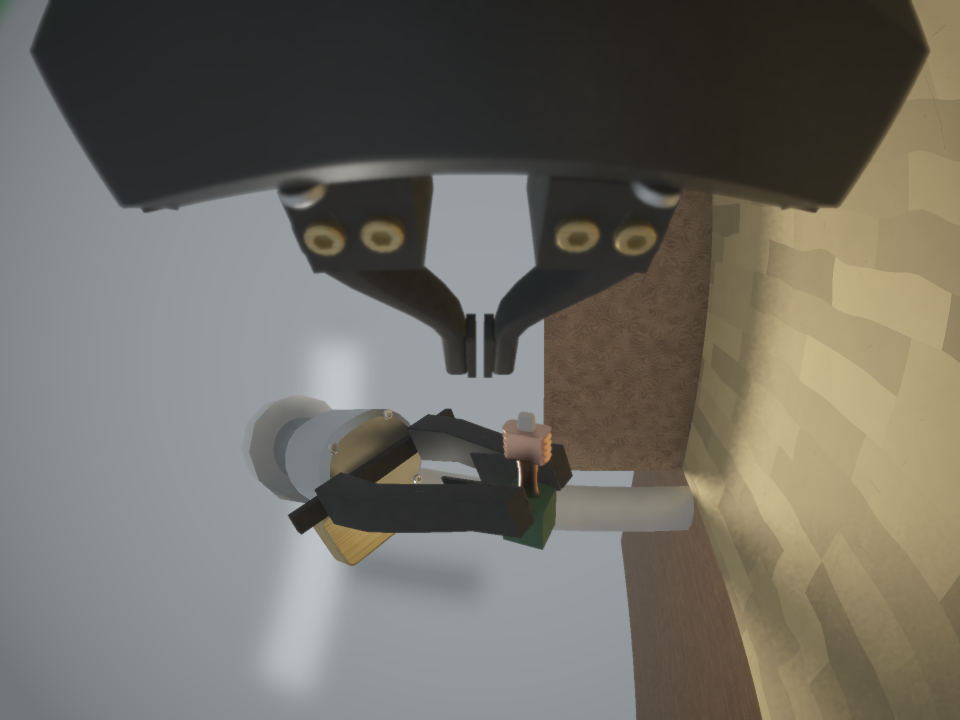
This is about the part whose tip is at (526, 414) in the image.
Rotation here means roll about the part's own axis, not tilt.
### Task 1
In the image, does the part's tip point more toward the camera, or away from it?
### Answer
Toward
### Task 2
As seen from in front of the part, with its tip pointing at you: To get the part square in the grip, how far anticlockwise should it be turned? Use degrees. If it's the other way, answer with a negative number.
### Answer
-12
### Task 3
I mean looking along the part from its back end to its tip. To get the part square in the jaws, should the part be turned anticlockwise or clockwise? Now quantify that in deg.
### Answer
Anticlockwise, 12 degrees
